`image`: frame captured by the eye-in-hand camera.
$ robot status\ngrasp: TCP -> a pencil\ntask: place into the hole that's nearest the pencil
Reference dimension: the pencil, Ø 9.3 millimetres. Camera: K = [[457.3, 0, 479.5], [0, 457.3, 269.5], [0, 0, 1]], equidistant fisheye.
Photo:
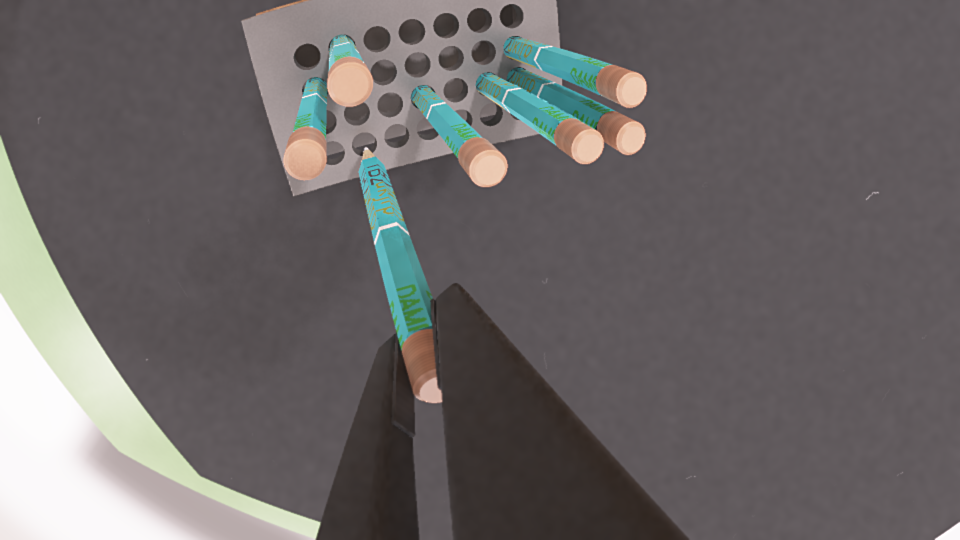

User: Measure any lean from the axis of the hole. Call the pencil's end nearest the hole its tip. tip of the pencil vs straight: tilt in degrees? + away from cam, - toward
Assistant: -2°

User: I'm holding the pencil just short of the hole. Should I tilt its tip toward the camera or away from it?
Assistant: Away from the camera.

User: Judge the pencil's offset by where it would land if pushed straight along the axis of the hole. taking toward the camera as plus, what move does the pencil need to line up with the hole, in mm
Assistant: +1.0 mm
